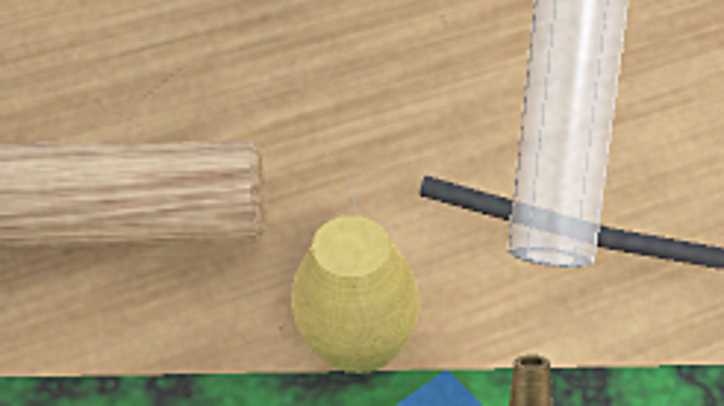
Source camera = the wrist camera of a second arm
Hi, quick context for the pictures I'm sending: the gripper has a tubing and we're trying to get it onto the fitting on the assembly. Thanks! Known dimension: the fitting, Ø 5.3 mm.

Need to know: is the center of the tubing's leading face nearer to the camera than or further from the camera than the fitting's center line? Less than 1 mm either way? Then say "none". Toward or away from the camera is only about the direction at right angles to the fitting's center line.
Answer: further
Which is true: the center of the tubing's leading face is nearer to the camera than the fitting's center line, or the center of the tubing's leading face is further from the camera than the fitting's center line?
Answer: further
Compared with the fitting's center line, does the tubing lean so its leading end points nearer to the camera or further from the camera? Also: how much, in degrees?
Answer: nearer, 7.8 degrees
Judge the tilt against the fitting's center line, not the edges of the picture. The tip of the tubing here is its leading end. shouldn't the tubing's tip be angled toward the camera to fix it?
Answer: no
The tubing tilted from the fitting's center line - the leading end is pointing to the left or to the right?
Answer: left
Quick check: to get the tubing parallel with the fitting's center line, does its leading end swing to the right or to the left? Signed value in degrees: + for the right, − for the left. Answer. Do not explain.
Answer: +5.6
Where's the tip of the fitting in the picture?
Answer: (531,362)
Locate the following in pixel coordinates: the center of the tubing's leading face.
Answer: (550,257)
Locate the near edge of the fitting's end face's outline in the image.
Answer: (531,369)
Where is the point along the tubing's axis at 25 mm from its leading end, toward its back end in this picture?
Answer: (577,32)
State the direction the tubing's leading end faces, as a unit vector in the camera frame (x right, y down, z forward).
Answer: [-0.13, 0.93, 0.34]
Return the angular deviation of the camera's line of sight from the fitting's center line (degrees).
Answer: 65.3 degrees
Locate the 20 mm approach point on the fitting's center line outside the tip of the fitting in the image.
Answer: (534,192)
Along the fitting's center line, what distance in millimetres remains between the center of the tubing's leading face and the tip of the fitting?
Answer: 10.3 mm
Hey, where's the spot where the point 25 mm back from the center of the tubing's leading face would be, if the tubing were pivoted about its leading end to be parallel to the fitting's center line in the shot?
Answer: (555,34)
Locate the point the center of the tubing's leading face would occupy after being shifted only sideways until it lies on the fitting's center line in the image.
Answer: (532,277)
